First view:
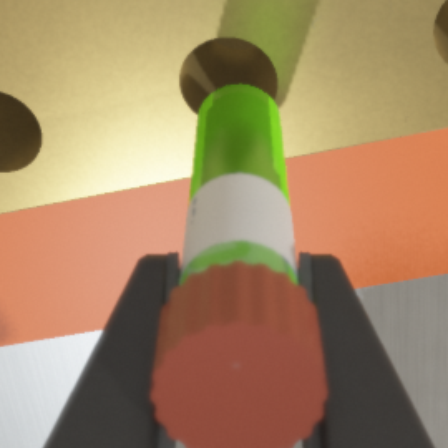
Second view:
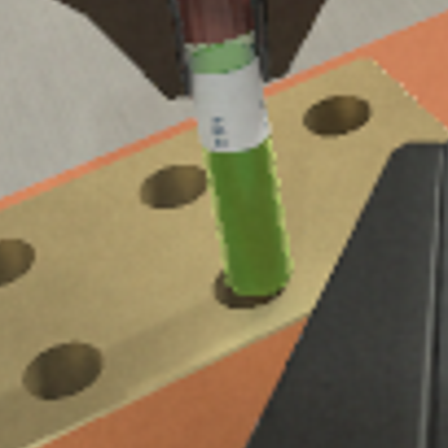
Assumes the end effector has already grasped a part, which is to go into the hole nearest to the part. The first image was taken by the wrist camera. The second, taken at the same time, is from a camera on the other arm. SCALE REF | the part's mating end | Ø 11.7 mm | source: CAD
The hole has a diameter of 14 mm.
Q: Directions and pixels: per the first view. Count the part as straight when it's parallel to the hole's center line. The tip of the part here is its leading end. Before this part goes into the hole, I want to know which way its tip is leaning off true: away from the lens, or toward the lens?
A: Away from the lens
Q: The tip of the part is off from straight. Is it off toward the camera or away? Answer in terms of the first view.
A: away
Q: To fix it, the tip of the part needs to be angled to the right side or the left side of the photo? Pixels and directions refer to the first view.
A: It needs to be angled to the right side.
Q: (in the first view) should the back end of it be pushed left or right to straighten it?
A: left
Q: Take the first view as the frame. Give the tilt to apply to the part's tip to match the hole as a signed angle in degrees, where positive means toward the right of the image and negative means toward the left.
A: +3°
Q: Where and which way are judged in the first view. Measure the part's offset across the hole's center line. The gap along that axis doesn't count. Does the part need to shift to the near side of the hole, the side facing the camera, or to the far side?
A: near
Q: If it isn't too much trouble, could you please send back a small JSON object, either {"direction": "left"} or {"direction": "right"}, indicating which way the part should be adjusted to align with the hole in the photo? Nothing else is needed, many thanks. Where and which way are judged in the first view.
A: {"direction": "left"}
